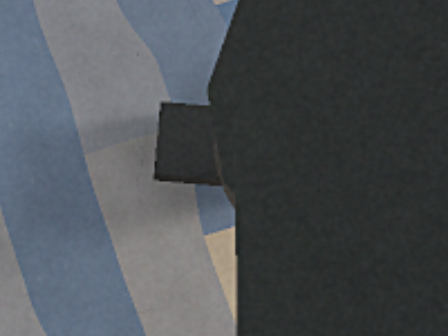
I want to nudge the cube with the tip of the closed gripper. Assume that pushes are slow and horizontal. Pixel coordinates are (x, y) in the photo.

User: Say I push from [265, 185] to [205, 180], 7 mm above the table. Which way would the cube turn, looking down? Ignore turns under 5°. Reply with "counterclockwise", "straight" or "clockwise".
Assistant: clockwise
